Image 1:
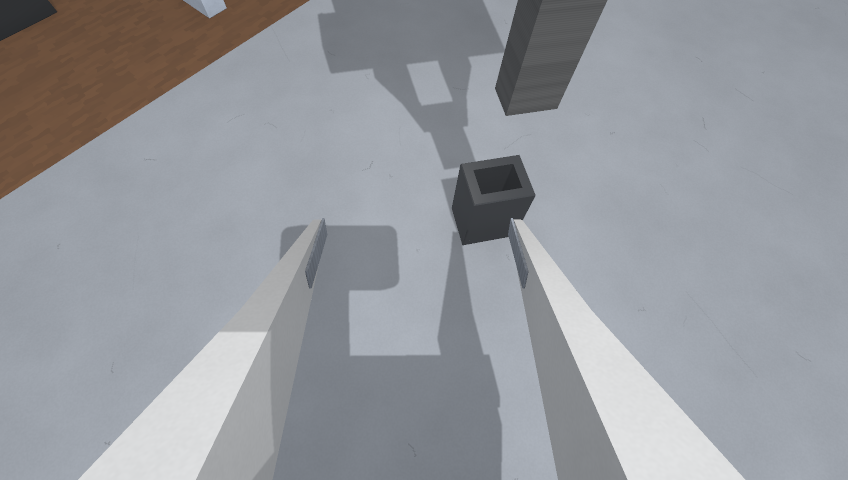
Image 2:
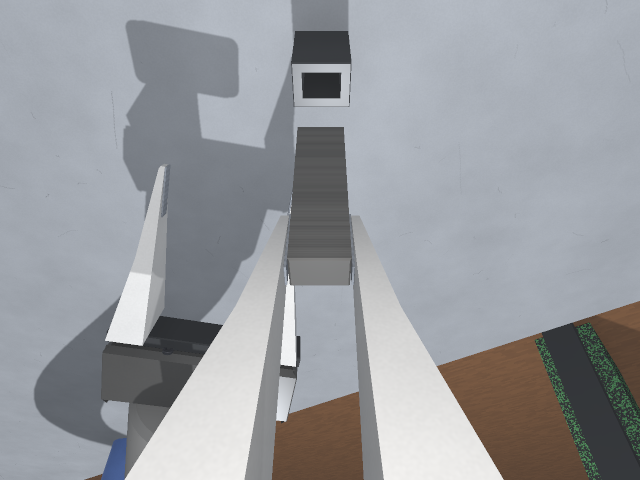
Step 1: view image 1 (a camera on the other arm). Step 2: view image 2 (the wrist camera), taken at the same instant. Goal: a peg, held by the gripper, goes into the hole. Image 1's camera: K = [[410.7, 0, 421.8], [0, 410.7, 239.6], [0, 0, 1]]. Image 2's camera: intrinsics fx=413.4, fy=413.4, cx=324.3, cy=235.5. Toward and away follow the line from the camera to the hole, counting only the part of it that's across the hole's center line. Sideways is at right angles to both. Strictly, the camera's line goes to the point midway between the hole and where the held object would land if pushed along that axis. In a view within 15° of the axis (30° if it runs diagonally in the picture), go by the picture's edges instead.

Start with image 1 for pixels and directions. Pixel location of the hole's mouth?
(497, 178)

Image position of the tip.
(525, 99)

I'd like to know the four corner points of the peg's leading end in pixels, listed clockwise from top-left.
(496, 90), (543, 84), (554, 109), (506, 115)

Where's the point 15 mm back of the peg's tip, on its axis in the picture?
(540, 57)

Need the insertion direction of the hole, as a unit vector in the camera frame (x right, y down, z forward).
[-0.04, 0.45, 0.89]

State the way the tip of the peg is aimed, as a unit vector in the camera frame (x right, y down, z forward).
[-0.04, 0.44, 0.90]

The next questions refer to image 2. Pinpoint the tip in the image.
(320, 140)

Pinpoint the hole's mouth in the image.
(321, 86)

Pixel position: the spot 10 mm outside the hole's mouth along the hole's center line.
(321, 97)

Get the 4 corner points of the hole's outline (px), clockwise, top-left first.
(301, 72), (341, 72), (340, 98), (302, 98)

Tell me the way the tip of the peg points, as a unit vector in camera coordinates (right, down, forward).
[0.00, -0.73, 0.69]

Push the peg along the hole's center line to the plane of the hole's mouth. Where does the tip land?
(321, 86)

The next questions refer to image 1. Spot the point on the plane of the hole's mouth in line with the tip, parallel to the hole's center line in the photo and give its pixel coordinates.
(497, 178)

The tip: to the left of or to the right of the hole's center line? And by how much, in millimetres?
0.0 mm
